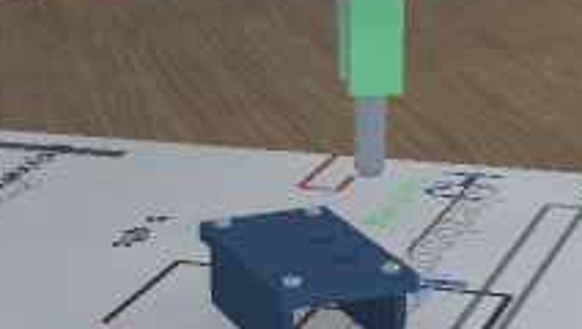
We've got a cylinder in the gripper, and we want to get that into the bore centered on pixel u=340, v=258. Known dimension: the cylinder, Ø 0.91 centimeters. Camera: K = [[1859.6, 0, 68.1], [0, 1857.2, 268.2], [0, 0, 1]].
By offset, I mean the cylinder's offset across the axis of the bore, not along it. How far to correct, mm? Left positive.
8.4 mm
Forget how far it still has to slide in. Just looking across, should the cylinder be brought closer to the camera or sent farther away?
closer
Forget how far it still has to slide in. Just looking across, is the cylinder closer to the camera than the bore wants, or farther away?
farther away
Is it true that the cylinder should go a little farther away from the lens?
No
